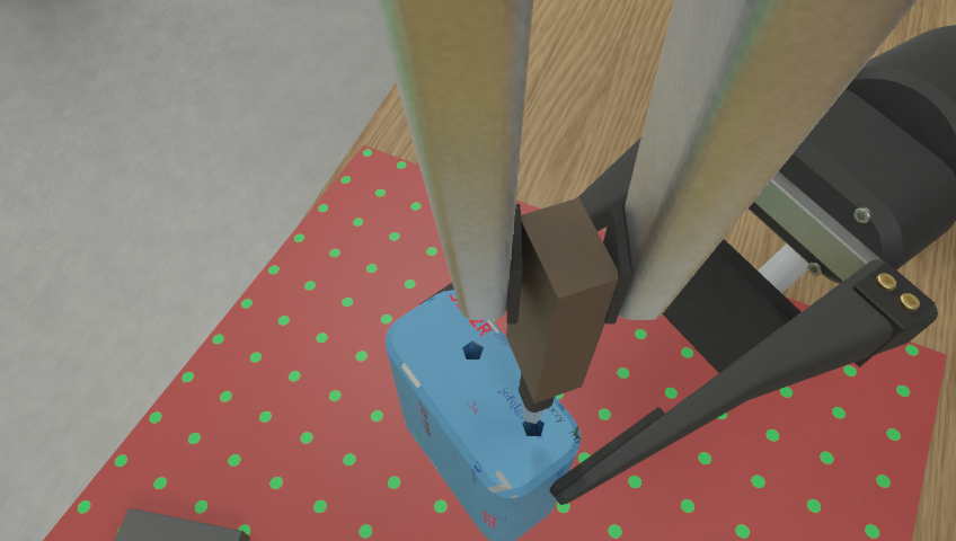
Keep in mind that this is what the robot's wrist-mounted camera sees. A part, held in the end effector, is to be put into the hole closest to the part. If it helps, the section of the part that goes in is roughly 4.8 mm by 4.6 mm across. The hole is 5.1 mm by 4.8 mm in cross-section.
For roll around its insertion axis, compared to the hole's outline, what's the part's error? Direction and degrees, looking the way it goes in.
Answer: Clockwise 16°

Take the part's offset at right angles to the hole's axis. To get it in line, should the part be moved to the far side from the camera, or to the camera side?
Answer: To the camera side, 1 mm.

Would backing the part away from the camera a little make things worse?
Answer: Yes

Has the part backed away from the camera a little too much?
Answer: Yes

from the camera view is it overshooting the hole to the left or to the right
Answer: to the left
